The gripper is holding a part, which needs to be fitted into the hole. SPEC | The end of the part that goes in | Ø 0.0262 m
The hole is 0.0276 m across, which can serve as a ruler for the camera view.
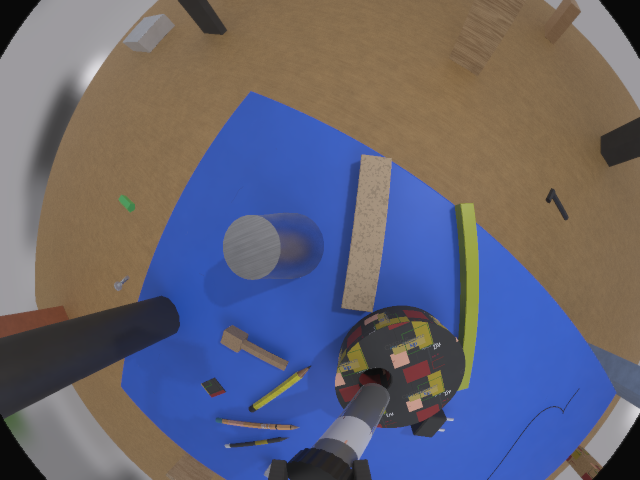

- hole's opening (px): (375, 381)
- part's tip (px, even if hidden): (374, 395)
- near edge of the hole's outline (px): (373, 368)
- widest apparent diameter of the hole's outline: 33 px
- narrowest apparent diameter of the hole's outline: 25 px
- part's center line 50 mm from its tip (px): (350, 433)
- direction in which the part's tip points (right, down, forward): [0.48, 0.10, 0.87]
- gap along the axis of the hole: 1.16 cm
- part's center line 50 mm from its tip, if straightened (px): (378, 440)
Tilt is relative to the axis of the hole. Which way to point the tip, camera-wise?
Toward the camera.
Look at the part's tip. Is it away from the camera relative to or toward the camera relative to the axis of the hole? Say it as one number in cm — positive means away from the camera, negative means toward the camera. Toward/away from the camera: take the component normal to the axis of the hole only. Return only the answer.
0.64
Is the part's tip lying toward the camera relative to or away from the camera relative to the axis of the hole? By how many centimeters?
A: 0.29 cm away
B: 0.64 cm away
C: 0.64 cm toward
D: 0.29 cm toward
B
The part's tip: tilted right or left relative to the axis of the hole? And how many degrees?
right, 19°
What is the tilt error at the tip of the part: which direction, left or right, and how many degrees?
Right, 19°
